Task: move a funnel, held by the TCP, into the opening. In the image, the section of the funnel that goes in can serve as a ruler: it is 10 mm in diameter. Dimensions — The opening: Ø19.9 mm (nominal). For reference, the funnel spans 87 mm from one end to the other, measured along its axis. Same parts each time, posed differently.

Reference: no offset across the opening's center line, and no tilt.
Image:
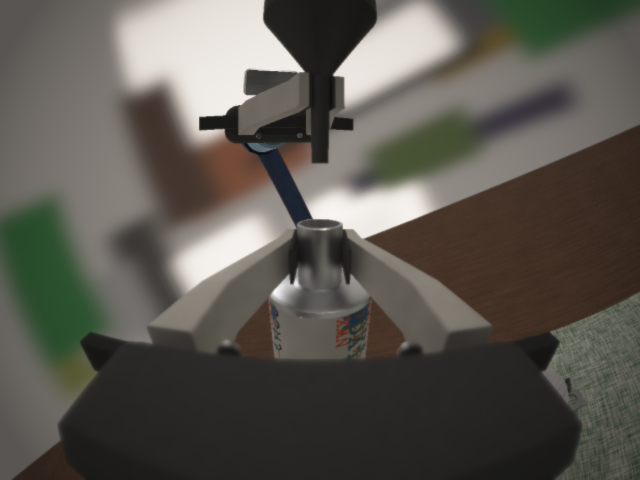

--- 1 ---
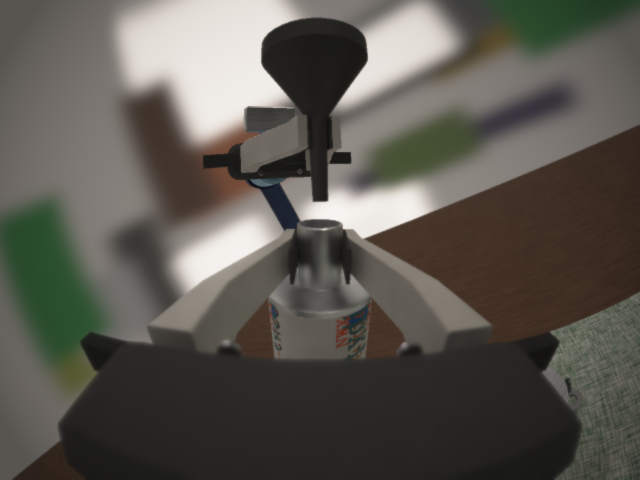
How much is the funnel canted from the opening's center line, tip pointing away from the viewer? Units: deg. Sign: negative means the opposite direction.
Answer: -6
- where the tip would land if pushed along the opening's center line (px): (320, 221)
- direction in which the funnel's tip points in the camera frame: [0.04, 0.98, 0.18]

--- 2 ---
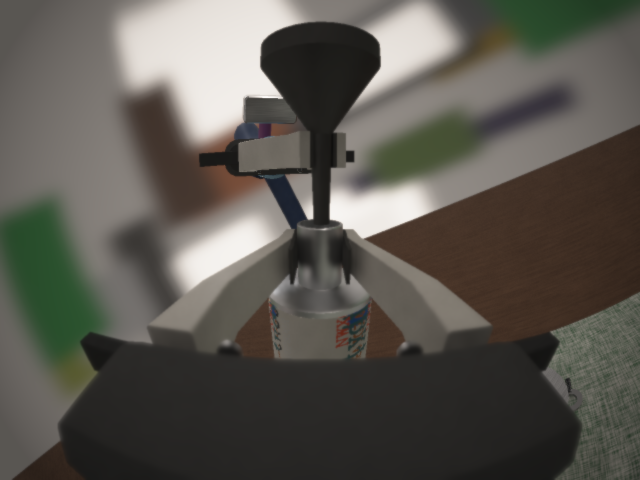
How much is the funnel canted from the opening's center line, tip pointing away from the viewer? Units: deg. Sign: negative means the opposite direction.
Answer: 0
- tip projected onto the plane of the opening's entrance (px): (321, 224)
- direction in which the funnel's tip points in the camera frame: [0.01, 0.96, 0.29]

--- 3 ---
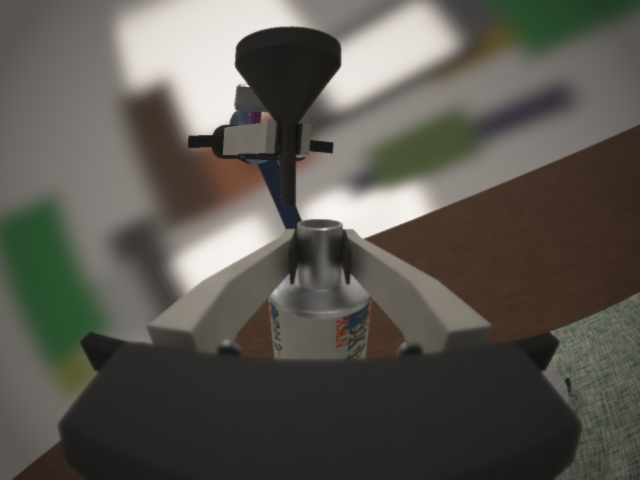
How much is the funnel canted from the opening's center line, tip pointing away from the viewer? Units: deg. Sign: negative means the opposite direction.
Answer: 0
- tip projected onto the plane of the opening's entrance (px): (288, 217)
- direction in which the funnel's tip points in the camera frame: [0.00, 0.96, 0.28]

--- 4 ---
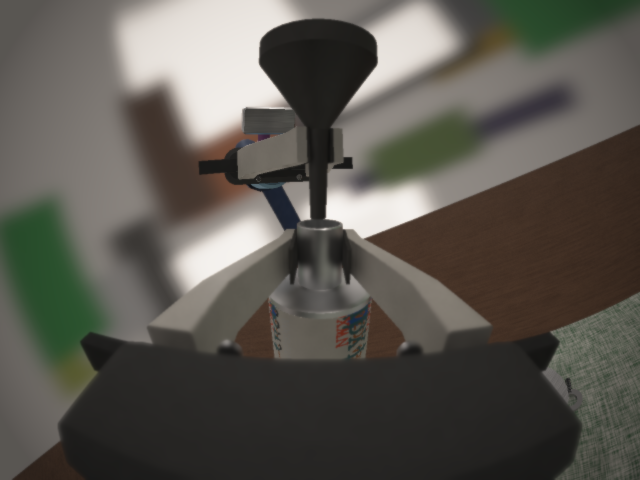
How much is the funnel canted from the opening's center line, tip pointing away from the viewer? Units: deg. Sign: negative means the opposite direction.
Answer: 0
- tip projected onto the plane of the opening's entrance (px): (318, 223)
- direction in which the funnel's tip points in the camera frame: [0.00, 0.96, 0.28]

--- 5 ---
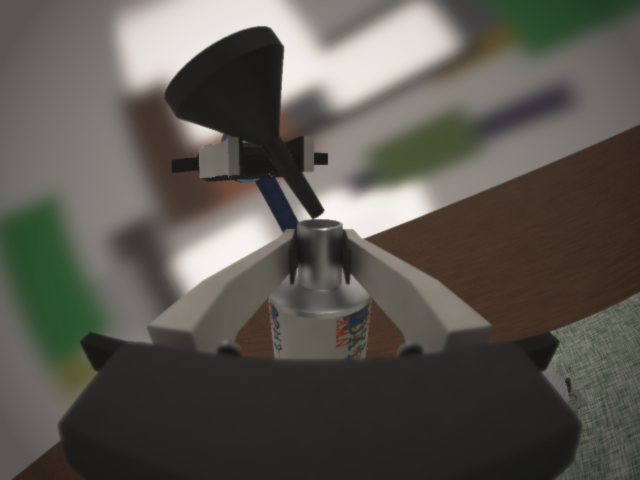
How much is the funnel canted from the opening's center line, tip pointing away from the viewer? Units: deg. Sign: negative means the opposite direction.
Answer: +14
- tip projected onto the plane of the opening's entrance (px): (318, 222)
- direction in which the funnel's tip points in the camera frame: [0.51, 0.74, 0.44]

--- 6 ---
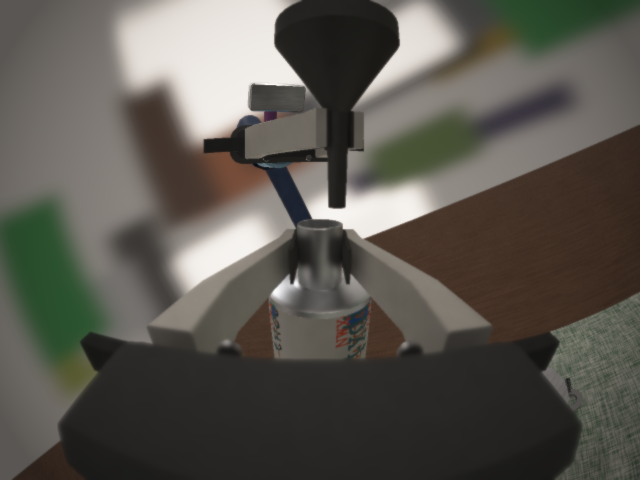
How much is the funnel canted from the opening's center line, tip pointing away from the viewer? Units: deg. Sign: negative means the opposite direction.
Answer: 0
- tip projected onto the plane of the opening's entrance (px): (336, 227)
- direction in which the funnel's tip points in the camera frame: [0.00, 0.96, 0.28]

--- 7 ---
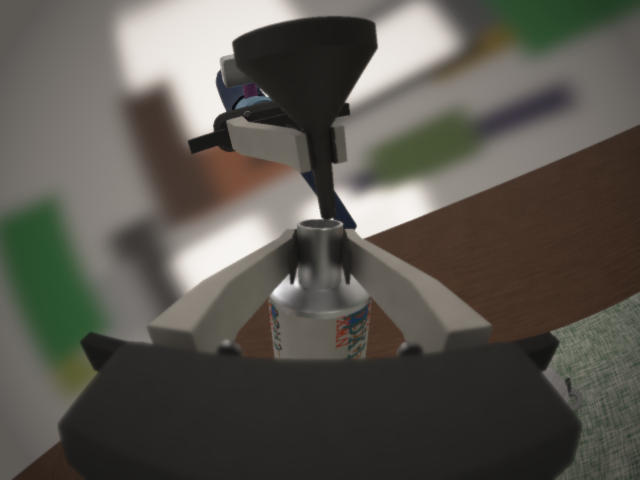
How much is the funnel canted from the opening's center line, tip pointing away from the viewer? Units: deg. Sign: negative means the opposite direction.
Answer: +19
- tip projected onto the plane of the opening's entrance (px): (328, 222)
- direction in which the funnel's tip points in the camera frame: [0.12, 0.80, 0.58]
